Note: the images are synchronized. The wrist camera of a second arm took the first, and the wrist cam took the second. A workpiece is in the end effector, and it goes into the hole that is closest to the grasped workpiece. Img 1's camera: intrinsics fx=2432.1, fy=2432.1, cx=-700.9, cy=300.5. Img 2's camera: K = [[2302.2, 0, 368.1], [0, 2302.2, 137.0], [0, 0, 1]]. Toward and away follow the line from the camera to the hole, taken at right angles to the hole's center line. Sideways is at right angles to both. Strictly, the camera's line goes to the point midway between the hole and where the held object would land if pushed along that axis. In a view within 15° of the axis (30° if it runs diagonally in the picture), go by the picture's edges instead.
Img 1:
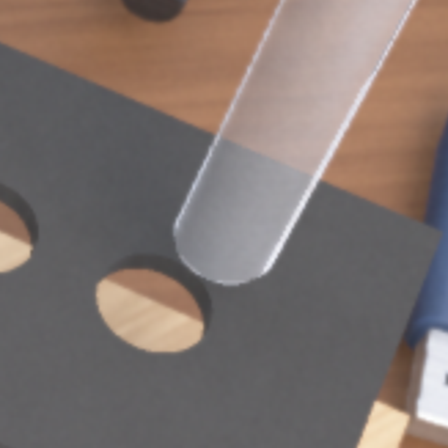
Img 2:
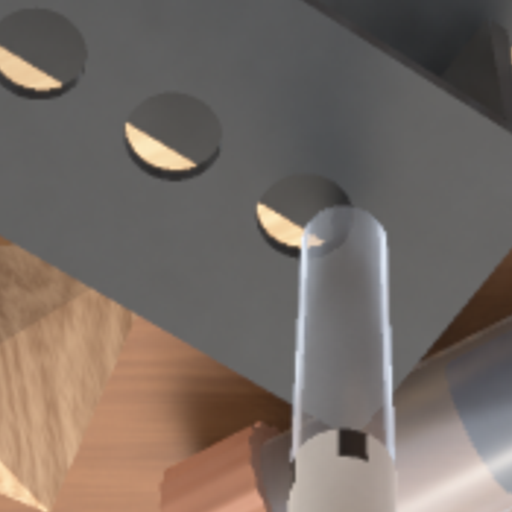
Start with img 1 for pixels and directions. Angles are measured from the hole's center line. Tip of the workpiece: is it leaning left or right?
Right.
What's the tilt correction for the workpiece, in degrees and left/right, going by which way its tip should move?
3° left
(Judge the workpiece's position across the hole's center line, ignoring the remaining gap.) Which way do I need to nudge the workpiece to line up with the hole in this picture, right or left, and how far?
Left, 2 mm
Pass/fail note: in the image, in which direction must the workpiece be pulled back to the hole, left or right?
Left
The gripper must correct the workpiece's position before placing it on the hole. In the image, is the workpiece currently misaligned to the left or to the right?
To the right
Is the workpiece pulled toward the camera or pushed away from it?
pushed
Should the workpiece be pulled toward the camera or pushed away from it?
pulled
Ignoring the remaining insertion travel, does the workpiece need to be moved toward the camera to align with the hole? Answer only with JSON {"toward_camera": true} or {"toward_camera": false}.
{"toward_camera": true}
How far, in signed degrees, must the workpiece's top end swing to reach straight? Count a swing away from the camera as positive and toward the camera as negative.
-2°
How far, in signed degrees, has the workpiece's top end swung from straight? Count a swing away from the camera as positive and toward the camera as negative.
+2°
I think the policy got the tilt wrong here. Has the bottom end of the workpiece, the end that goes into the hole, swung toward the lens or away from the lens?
toward
